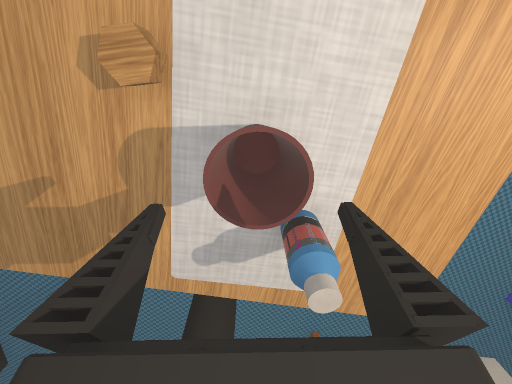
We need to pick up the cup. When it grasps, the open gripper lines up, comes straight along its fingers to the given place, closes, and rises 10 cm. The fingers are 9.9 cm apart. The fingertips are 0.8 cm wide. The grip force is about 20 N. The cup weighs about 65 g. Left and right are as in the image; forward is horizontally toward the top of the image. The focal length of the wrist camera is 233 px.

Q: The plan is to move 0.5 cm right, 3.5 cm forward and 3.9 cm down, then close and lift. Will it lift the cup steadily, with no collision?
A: No.

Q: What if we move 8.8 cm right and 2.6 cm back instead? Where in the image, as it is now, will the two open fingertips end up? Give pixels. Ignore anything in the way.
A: (314, 244) and (472, 242)

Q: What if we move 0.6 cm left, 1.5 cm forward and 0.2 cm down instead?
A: (149, 182) and (330, 180)

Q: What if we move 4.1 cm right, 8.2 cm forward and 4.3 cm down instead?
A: (236, 50) and (403, 50)

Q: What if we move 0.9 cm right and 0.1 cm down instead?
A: (180, 208) and (353, 206)

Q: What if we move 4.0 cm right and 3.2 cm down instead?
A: (238, 186) and (380, 185)

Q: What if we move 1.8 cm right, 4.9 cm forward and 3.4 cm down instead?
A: (200, 111) and (361, 111)

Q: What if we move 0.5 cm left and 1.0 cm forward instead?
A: (151, 193) and (331, 191)

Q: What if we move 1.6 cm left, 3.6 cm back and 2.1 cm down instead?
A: (159, 239) and (299, 237)
